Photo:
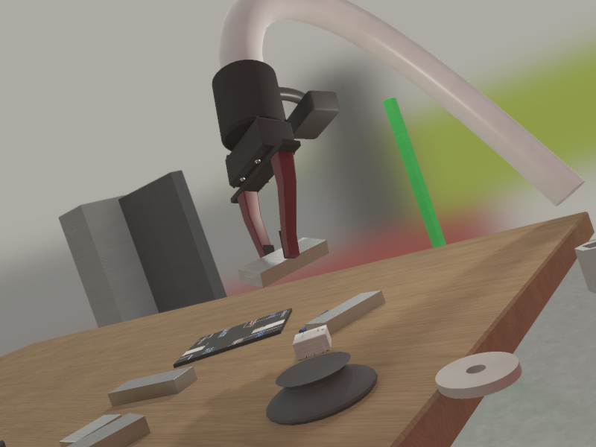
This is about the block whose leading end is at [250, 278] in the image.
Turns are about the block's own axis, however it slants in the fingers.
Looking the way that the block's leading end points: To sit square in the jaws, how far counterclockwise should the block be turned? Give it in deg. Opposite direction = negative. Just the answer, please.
-31

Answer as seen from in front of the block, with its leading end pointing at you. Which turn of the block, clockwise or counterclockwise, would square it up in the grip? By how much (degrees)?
Counterclockwise, 31°

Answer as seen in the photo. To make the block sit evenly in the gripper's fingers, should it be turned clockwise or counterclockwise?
Counterclockwise

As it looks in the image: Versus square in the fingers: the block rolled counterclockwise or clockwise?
Clockwise
